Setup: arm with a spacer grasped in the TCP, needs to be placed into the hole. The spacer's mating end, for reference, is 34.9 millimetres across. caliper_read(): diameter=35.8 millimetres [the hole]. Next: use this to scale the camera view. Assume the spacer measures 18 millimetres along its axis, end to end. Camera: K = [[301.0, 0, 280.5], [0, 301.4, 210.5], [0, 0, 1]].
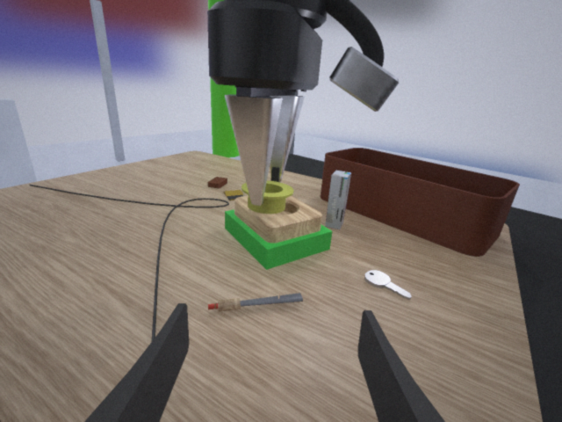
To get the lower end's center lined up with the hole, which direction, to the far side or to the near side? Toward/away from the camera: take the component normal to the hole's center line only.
Far side
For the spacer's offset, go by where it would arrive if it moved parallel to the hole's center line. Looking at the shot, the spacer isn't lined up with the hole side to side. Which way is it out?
Left
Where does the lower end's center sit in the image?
[266, 206]
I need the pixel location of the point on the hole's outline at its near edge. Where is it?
[278, 213]
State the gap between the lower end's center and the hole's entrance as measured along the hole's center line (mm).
2.9
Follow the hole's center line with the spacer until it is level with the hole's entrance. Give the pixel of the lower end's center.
[266, 209]
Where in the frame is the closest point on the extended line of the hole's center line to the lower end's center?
[279, 203]
